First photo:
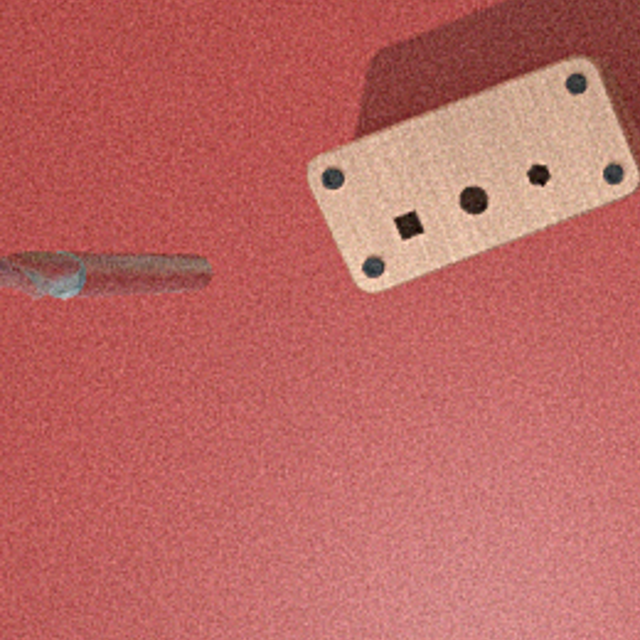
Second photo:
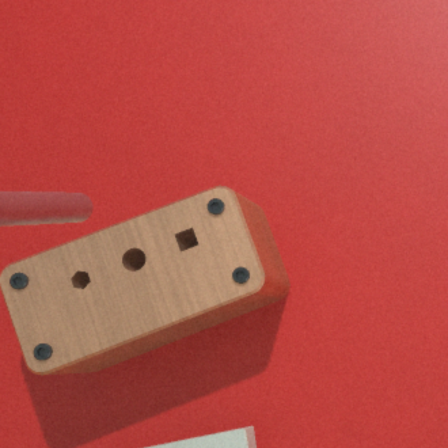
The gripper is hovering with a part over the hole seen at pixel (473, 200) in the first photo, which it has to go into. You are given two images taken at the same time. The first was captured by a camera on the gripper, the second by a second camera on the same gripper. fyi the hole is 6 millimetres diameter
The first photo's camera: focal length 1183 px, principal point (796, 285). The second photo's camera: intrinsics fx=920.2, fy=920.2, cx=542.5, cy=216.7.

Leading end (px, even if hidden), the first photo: (194, 272)
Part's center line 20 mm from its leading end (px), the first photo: (118, 273)
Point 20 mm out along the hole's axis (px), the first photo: (452, 211)
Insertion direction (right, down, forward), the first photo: [-0.07, -0.18, 0.98]
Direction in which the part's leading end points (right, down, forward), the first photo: [-0.06, -0.02, 1.00]
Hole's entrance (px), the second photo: (134, 259)
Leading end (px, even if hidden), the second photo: (79, 207)
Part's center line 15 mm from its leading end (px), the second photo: (36, 208)
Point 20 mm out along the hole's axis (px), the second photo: (101, 251)
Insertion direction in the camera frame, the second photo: [-0.05, 0.14, 0.99]
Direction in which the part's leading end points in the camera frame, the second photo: [-0.06, -0.02, 1.00]
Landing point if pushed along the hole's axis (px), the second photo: (218, 254)
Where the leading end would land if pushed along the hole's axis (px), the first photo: (366, 205)
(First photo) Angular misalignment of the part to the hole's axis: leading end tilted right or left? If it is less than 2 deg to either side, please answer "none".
none
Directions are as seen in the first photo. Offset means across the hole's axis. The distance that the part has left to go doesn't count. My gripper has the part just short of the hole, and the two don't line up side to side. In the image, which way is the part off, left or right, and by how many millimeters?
Left, 21.2 mm
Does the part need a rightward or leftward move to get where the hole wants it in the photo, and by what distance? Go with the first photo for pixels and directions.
Rightward, 21.2 mm
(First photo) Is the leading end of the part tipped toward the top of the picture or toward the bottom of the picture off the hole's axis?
Down
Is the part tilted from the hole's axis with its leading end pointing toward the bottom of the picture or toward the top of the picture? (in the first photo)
Down
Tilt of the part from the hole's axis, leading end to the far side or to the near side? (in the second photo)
Far side
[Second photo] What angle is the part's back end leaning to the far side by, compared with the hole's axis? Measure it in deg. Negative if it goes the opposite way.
-3.2
